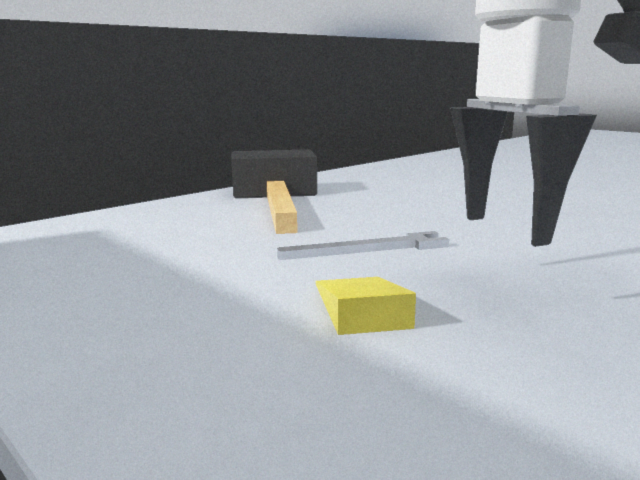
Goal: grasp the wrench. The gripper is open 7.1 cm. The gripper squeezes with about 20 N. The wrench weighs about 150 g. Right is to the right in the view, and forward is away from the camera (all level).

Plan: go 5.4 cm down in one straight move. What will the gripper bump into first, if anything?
The table
